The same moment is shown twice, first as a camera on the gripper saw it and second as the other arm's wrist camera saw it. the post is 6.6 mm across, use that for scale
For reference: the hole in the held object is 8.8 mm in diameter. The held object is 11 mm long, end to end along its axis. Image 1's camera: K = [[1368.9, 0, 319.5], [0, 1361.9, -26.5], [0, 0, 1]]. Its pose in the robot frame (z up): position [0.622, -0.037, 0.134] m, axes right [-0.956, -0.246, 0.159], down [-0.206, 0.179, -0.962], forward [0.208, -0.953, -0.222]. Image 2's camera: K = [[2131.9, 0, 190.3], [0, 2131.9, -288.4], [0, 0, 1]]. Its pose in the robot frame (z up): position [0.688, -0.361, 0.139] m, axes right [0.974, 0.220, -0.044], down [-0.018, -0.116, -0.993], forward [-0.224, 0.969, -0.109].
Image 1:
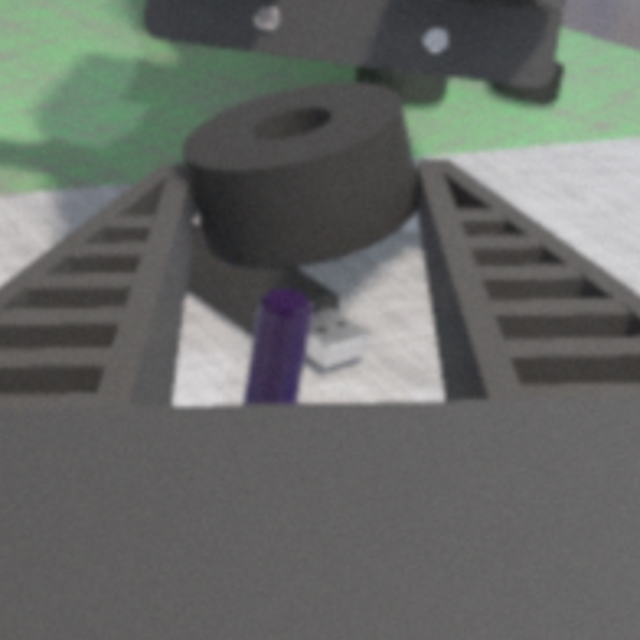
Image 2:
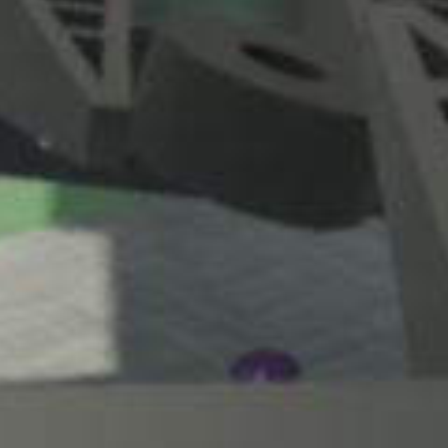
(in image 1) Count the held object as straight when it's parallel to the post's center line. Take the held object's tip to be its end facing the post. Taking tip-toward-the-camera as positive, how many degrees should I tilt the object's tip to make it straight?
2 degrees
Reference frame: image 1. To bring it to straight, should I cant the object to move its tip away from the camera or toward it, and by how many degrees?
Tip toward the camera, 2°
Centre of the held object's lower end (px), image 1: (313, 218)
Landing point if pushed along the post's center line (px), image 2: (250, 322)
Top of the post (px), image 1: (287, 298)
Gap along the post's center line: 14 mm
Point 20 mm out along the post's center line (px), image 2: (256, 142)
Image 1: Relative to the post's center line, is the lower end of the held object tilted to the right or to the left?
Right
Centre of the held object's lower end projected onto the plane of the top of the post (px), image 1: (293, 335)
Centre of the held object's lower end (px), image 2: (243, 174)
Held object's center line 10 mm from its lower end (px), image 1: (294, 133)
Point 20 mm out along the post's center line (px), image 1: (314, 140)
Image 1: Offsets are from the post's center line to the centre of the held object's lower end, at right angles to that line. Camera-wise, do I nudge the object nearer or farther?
farther
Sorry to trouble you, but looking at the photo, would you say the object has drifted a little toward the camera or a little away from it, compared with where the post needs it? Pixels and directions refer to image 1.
toward
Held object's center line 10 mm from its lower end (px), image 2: (278, 74)
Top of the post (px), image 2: (265, 360)
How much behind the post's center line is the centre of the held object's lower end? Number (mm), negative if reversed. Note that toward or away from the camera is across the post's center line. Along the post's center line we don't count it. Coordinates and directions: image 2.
9
